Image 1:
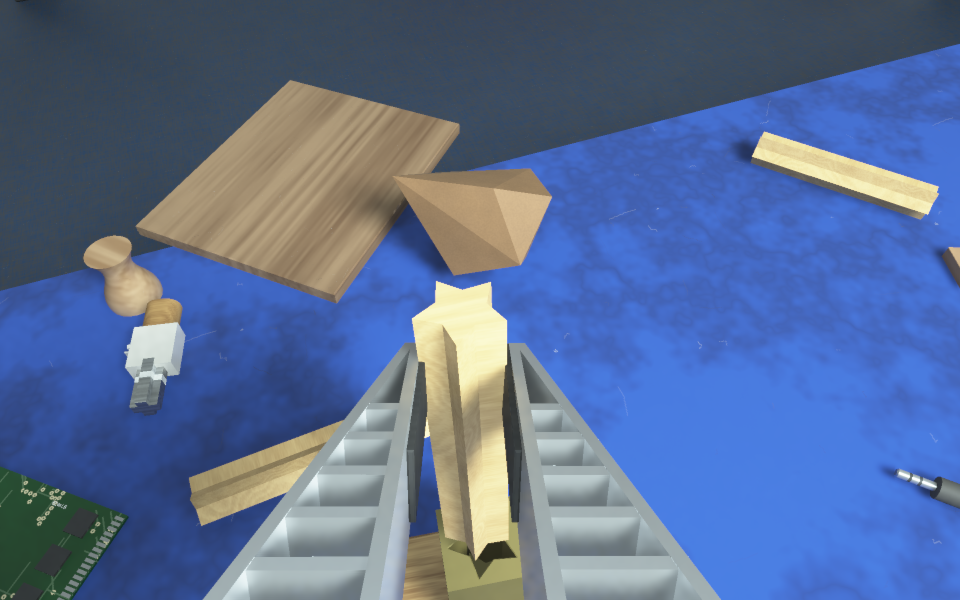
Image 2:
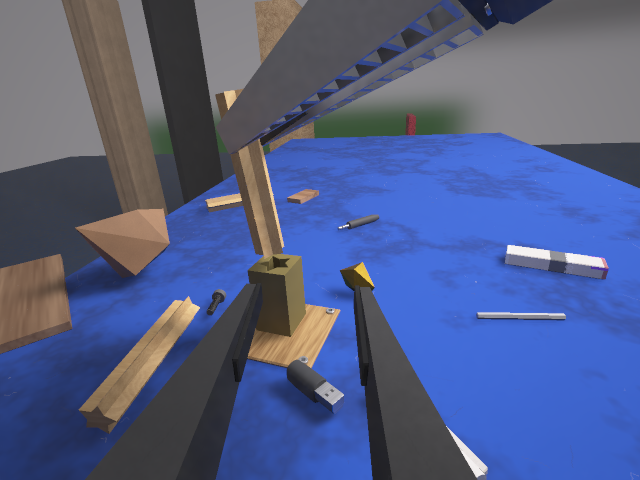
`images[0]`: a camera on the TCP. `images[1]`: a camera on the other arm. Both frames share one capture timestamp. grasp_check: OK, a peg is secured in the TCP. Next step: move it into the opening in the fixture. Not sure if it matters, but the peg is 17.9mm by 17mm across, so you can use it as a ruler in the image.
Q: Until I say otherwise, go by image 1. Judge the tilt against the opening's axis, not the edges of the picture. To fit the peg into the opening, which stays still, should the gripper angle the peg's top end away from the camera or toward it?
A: Angle the top end 7 degrees toward the camera.
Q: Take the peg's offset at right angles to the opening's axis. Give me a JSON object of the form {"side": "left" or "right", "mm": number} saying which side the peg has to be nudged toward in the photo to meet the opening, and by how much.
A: {"side": "right", "mm": 1.7}
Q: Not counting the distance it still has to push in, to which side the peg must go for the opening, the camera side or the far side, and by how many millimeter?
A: To the camera side, 0.8 mm.
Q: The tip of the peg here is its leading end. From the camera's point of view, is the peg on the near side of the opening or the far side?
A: The far side.
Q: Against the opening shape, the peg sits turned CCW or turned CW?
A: CCW
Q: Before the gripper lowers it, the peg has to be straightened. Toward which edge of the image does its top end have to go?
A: Right
